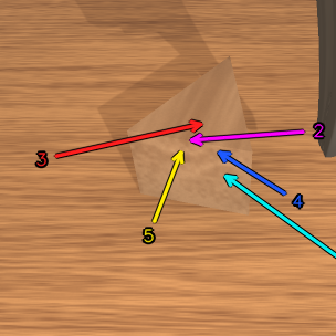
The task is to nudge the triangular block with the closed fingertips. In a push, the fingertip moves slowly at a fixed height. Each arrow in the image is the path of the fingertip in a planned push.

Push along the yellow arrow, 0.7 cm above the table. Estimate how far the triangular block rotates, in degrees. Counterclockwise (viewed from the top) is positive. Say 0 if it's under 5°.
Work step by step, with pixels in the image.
The push goes from (154, 221) to (181, 152).
In the image, it goes mostly up.
The center of mass is at (205, 141). Projected to the push's height, it's at (206, 158).
The push's line passes left of the center of mass.
Pushing up, left of the center of mass, turns it clockwise.
Answer: -46
